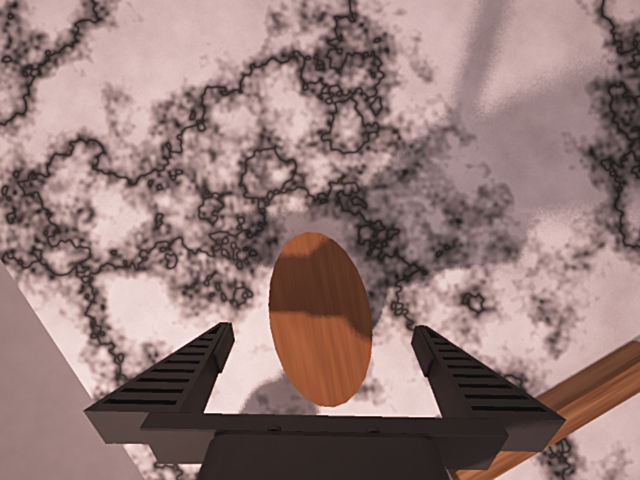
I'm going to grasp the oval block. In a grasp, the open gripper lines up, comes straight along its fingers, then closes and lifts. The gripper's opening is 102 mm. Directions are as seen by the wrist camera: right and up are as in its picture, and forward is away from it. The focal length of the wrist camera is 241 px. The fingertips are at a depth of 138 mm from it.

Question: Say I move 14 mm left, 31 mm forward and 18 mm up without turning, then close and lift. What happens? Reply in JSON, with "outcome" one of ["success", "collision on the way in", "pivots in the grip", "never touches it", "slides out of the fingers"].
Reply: {"outcome": "success"}

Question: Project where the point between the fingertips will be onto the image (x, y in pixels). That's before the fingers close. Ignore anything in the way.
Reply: (302, 290)

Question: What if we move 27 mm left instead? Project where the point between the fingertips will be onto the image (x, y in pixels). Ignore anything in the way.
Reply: (275, 333)

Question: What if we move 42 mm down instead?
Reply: (323, 406)

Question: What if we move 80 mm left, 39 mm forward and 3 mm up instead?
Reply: (212, 308)

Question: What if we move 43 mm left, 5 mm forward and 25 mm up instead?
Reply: (250, 287)
